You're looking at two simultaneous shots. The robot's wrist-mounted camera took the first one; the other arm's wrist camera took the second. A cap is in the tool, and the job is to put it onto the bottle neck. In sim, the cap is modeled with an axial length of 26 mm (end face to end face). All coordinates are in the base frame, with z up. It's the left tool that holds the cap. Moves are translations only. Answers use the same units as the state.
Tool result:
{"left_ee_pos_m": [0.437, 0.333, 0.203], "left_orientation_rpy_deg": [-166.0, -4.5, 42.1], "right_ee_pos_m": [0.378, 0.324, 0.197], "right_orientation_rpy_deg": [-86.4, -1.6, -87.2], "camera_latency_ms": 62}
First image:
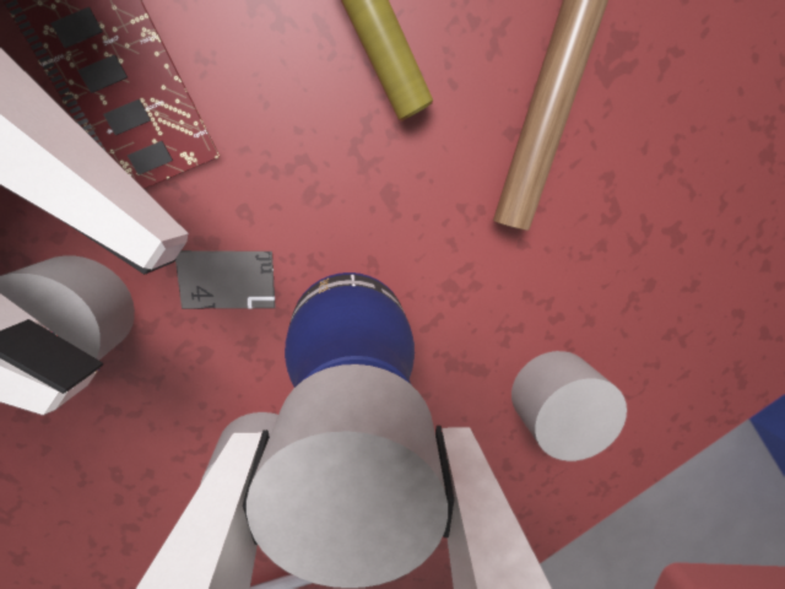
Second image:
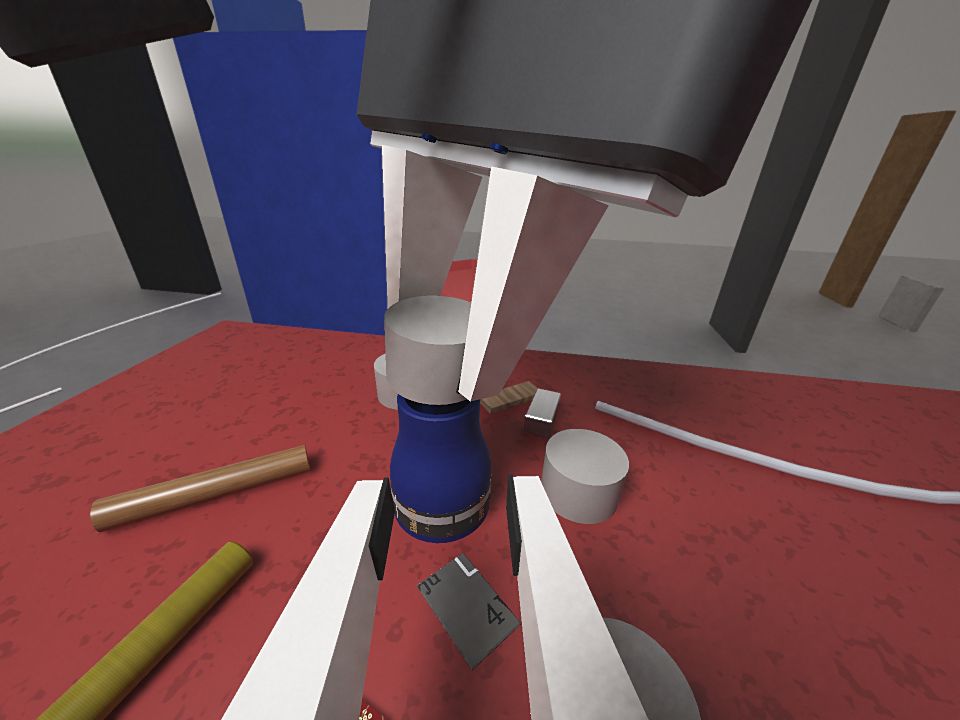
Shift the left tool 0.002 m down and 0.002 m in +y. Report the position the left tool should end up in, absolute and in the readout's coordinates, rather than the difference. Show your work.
Now at [0.437, 0.333, 0.203]
Move by [0.000, 0.002, -0.002]
x: 0.437 + 0.000 = 0.437
y: 0.333 + 0.002 = 0.335
z: 0.203 - 0.002 = 0.201
Answer: [0.437, 0.335, 0.201]

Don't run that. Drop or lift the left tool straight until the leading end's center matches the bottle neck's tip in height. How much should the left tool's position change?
[0.000, 0.000, -0.010]
